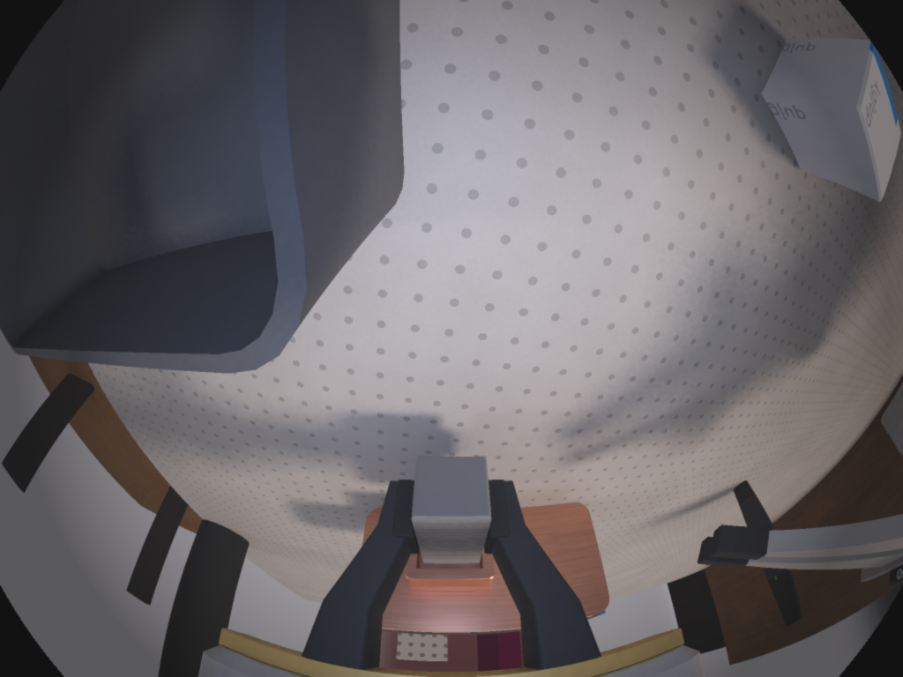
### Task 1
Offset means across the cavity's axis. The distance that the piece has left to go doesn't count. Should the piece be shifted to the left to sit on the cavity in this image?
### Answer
Yes
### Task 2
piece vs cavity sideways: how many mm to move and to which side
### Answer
0.7 mm, left
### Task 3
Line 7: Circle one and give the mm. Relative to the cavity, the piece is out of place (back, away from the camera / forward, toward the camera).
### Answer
Forward, toward the camera, 3.7 mm
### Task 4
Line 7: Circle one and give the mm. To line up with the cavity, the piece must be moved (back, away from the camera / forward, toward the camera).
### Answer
Back, away from the camera, 3.7 mm
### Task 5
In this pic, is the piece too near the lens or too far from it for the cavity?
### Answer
Too near
